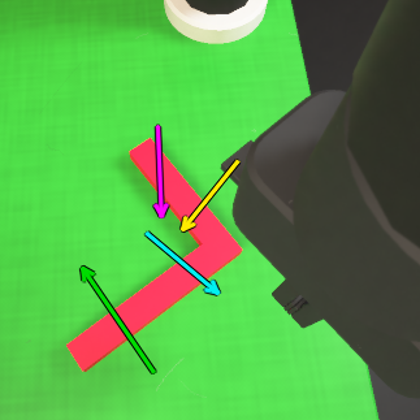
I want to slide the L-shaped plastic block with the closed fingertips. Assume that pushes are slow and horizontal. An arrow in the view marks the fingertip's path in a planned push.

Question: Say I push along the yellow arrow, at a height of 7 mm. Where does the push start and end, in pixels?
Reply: From [237, 161] to [183, 229]

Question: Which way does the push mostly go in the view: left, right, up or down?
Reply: down

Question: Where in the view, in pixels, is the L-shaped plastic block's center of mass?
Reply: [165, 252]

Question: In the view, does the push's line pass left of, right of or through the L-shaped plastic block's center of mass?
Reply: Through it

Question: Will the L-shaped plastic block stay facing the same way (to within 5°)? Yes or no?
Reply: Yes
